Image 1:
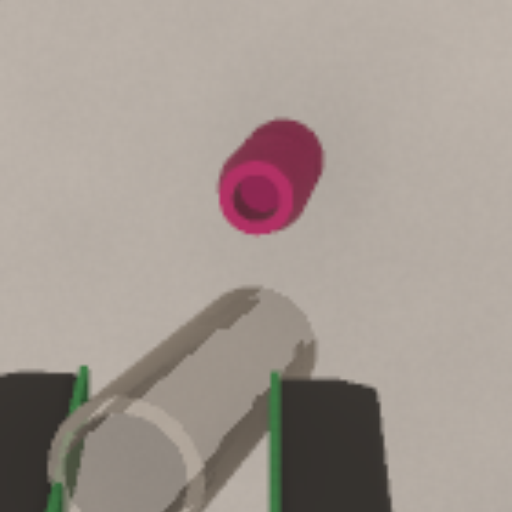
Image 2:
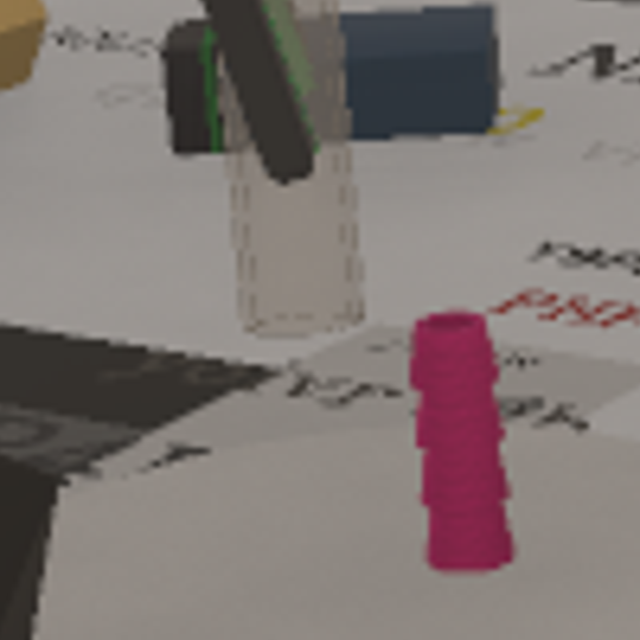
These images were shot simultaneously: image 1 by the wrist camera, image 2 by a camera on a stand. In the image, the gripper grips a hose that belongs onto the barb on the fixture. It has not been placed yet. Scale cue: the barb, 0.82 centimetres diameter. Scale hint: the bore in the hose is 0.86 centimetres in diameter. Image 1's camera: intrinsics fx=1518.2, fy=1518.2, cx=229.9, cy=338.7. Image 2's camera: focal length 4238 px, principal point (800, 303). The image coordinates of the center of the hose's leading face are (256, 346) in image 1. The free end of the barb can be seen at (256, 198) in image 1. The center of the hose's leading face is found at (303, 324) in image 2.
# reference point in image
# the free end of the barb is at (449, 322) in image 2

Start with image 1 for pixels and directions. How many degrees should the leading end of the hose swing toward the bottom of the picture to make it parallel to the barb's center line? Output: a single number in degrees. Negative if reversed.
-0.7
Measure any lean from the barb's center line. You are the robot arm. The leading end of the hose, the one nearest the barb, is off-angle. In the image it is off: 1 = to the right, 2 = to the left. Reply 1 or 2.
1
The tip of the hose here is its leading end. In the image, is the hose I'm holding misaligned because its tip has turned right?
Yes
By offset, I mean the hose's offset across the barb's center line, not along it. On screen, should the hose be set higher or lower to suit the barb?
higher
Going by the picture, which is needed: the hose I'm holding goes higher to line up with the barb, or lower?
higher
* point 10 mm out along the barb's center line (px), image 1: (241, 220)
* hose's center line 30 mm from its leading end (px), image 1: (147, 454)
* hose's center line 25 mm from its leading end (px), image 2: (279, 44)
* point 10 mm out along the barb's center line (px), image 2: (439, 215)
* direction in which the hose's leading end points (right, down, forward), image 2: [0.07, 0.98, 0.18]
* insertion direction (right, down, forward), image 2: [0.06, 0.95, 0.31]
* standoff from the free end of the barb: 1.2 mm
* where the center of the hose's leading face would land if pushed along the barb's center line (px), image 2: (305, 337)
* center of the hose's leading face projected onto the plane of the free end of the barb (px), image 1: (258, 343)
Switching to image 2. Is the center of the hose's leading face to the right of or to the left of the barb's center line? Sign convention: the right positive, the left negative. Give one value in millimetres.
-12.8
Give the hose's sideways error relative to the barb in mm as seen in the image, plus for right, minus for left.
-12.8 mm
